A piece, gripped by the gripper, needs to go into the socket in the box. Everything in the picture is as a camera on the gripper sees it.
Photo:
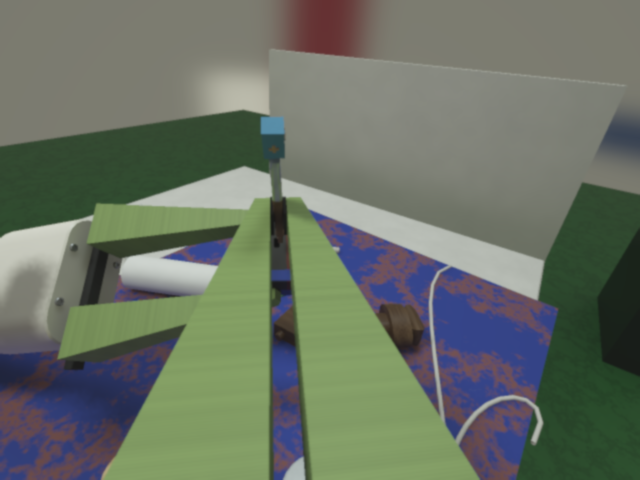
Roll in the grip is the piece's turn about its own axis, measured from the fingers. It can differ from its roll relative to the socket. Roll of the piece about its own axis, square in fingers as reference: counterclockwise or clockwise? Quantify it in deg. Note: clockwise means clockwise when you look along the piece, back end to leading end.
Hard to tell from this view: somewhere between 19° clockwise and 9° counterclockwise. A closer look or another angle would help.

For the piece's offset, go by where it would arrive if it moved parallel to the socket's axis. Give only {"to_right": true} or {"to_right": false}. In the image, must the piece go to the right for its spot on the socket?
{"to_right": false}

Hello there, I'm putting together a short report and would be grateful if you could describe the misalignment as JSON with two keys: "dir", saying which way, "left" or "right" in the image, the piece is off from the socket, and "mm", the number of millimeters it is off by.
{"dir": "right", "mm": 2.0}

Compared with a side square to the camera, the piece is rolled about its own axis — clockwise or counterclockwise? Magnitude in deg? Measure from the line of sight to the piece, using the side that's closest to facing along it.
Hard to tell from this view: probably between 6° clockwise and 22° counterclockwise. I'd look again from closer, or from another side.

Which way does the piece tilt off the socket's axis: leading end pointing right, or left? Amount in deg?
Right, 1°

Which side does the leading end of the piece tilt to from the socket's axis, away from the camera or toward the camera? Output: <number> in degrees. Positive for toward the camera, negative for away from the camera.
3

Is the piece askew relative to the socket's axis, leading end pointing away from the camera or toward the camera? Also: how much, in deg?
Toward, 3°

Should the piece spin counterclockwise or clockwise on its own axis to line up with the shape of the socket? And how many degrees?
Can't tell exactly from this view: probably between 19° clockwise and 8° counterclockwise. A closer look or another angle would help.
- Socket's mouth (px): (276, 242)
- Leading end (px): (280, 239)
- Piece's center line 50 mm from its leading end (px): (276, 180)
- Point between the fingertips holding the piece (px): (278, 207)
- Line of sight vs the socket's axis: 24°
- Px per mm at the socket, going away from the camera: 1.7
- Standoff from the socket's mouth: 6.3 mm
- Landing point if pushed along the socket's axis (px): (280, 243)
